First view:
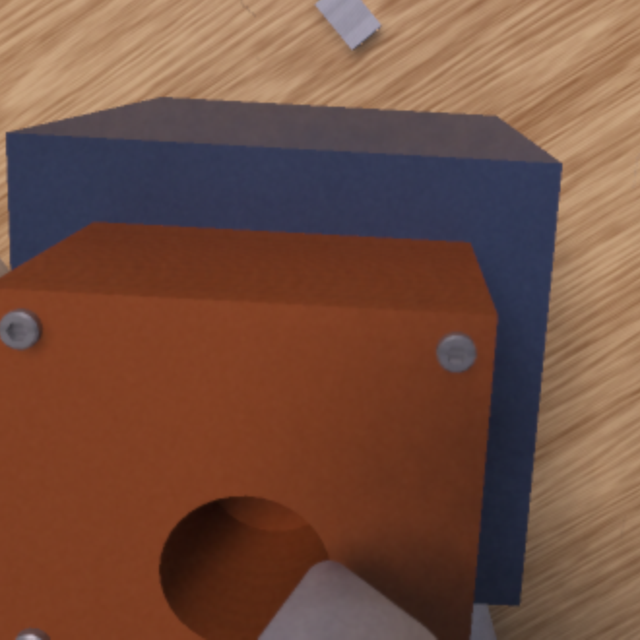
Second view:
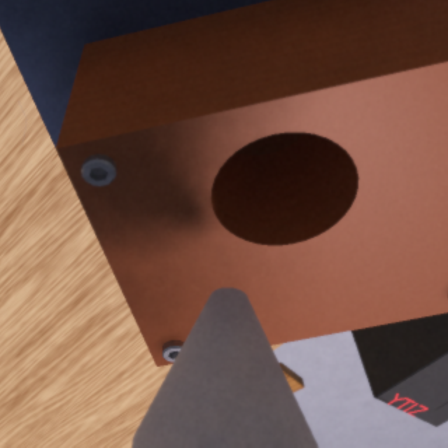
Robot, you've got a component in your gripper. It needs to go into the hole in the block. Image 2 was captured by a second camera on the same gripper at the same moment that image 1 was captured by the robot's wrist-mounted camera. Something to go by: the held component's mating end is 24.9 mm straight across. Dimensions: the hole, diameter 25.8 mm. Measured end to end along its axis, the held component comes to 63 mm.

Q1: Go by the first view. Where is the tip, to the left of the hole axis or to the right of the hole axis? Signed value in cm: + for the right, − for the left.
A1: 1.15
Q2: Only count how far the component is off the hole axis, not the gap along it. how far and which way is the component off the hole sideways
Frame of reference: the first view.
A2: 11.5 mm right
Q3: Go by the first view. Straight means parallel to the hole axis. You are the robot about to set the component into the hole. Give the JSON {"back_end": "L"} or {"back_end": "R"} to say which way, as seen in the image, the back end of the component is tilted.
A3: {"back_end": "R"}
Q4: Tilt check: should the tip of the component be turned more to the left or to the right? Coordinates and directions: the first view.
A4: right
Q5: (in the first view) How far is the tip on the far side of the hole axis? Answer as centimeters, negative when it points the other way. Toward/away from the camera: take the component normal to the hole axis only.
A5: -1.09
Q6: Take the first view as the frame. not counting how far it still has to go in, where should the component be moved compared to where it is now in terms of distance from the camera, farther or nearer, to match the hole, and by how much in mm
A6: farther, 10.9 mm
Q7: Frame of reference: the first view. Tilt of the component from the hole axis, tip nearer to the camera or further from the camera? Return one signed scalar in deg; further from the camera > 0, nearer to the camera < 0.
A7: 7
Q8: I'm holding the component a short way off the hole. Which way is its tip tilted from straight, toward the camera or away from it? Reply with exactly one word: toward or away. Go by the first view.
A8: away
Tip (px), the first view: [327, 583]
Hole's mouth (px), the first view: [245, 574]
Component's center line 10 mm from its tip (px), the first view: [332, 635]
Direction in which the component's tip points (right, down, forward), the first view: [-0.16, -0.08, 0.98]
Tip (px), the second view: [228, 297]
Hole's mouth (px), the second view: [284, 193]
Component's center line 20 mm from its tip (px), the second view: [225, 430]
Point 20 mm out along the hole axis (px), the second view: [312, 286]
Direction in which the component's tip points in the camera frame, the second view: [0.07, -0.64, 0.76]
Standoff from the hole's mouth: 1.22 cm
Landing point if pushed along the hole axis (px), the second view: [221, 243]
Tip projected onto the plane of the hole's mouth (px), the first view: [334, 524]
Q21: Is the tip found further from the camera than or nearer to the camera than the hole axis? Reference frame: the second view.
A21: Further
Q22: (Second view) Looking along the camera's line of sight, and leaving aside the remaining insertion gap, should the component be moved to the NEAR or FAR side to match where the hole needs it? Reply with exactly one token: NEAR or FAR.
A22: NEAR
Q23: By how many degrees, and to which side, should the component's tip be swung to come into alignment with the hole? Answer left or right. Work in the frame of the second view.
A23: 9 degrees, left
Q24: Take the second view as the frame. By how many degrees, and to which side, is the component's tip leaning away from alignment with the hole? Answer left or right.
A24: 9 degrees, right
